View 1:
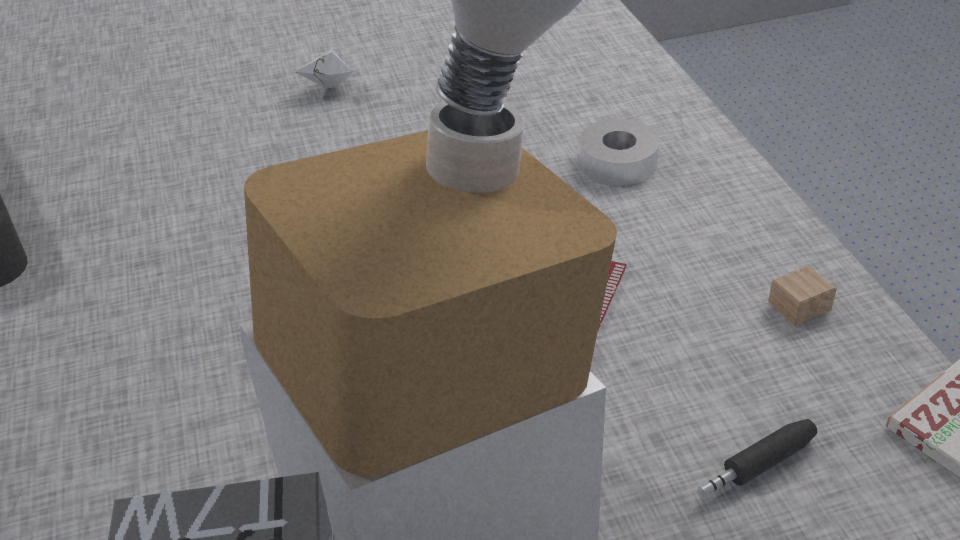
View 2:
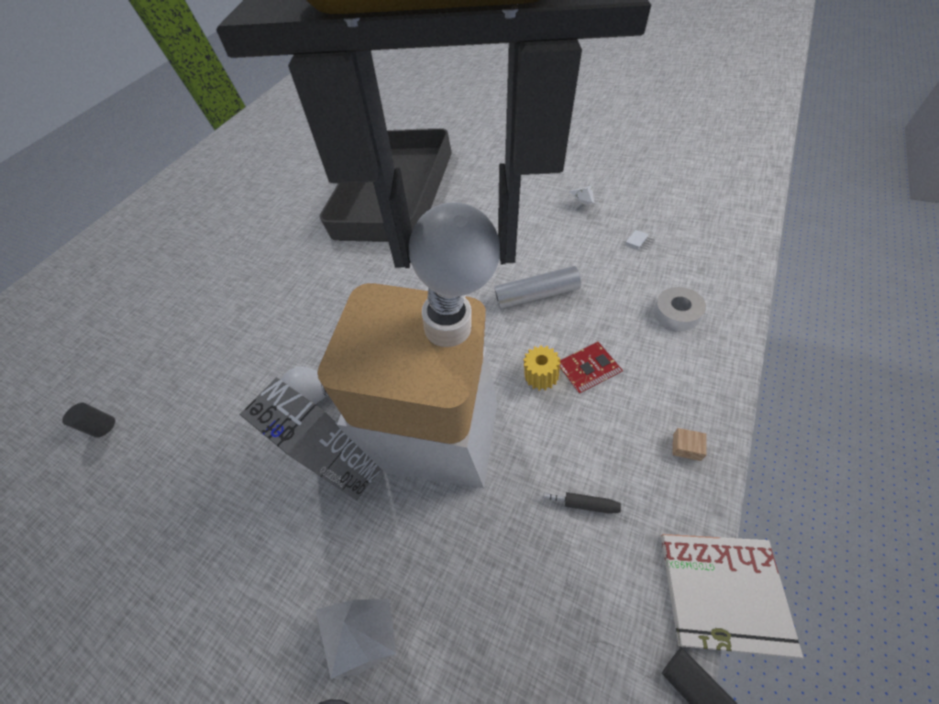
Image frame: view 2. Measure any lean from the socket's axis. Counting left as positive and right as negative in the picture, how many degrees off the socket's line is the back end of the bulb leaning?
-7°
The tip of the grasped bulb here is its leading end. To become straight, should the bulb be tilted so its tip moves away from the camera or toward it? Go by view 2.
It should be tilted so its tip moves toward the camera.
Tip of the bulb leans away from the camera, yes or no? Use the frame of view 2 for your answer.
Yes
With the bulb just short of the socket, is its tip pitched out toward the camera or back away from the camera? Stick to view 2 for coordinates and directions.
Back away from the camera
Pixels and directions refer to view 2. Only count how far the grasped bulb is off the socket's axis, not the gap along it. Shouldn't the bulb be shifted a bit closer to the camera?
Yes
